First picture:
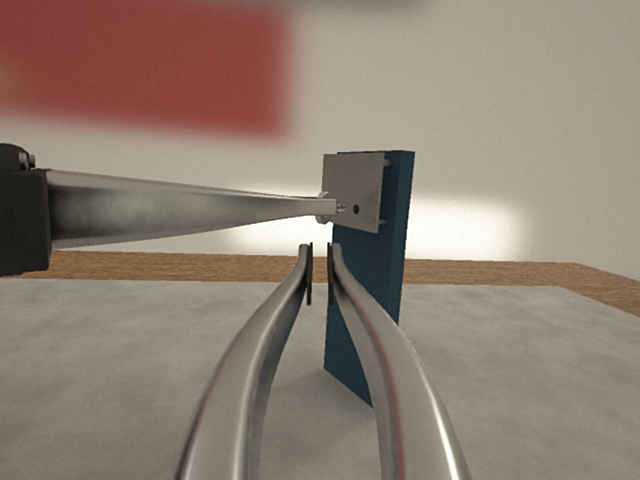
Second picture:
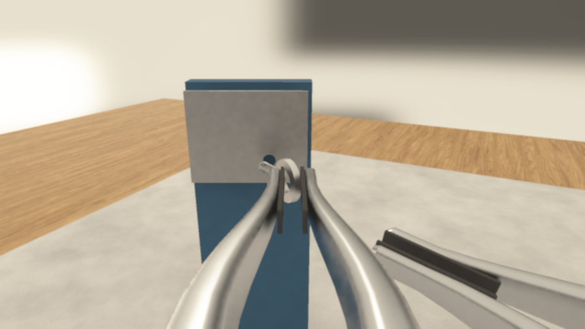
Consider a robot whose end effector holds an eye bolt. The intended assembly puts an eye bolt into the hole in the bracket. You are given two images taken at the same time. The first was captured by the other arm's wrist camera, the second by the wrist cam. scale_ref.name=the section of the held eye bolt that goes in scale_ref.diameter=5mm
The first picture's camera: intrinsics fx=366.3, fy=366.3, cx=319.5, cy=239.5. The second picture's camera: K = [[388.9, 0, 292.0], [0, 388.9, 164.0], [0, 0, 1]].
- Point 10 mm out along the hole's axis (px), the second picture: [267, 168]
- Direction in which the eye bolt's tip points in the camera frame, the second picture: [-0.48, -0.23, 0.85]
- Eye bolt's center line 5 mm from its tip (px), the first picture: [338, 208]
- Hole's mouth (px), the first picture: [356, 209]
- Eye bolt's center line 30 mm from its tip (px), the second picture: [295, 185]
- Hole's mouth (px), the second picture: [269, 160]
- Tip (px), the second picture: [263, 166]
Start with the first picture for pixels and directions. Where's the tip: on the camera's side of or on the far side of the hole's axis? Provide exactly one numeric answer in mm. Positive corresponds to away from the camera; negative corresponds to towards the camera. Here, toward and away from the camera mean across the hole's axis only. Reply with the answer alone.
+2.1
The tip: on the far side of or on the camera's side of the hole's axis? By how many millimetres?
Far side, 2.1 mm
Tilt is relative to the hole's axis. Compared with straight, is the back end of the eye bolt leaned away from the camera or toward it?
Toward the camera
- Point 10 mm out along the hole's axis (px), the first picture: [342, 209]
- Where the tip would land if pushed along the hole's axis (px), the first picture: [353, 208]
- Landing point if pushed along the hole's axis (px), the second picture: [264, 160]
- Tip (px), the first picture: [342, 208]
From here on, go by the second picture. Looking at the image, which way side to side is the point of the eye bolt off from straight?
Left
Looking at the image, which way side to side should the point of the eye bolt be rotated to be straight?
Right
